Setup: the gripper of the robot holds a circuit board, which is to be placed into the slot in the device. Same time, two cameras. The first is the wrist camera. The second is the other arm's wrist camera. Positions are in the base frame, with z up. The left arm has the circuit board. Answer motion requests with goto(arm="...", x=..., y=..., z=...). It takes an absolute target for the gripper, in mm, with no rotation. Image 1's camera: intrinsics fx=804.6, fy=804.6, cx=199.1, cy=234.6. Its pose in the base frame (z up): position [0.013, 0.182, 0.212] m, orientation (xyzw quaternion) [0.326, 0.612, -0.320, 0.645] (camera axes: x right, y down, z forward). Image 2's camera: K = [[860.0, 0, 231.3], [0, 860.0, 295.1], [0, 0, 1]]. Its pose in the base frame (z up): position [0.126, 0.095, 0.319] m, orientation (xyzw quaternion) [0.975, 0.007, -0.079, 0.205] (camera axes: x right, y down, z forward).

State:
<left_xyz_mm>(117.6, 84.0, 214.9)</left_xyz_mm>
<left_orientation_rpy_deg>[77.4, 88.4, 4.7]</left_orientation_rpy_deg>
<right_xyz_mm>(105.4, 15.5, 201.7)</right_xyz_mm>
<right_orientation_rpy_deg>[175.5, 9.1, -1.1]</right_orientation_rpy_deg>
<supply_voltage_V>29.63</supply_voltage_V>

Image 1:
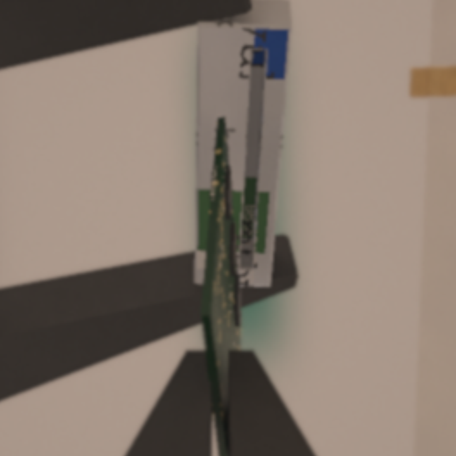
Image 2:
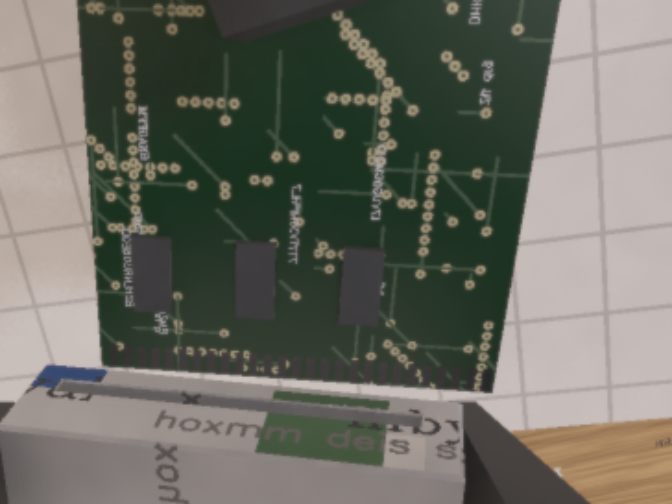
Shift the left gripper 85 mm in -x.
goto(arm="left", x=32.6, y=84.0, z=214.9)
